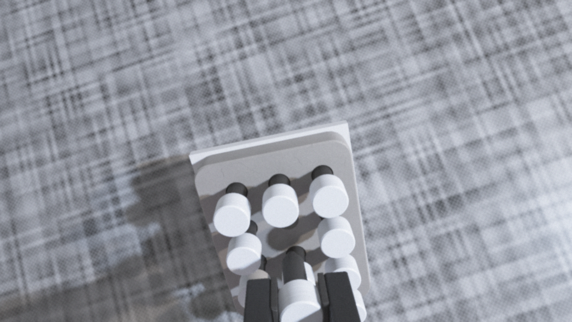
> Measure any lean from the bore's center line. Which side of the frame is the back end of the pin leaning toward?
Right

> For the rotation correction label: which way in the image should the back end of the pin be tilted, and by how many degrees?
Left, 3°

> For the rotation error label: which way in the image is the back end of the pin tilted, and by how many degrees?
Right, 3°
